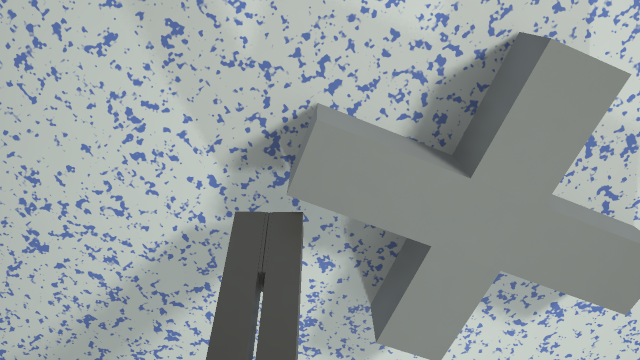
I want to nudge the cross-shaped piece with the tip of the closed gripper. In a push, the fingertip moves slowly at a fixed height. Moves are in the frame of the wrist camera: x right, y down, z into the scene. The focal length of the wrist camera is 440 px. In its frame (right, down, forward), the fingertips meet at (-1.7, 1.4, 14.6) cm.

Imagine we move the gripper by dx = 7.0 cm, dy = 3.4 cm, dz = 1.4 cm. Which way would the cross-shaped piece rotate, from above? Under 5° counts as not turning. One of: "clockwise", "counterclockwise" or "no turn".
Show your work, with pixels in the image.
The push goes from (270, 222) to (465, 313).
In the image, it goes mostly right.
The center of mass is at (475, 211). Projected to the push's height, it's at (478, 214).
The push's line passes below the center of mass.
Pushing right, below the center of mass, turns it counterclockwise.
Answer: counterclockwise

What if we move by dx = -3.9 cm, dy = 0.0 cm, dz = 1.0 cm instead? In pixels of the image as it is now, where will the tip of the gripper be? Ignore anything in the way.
(164, 219)
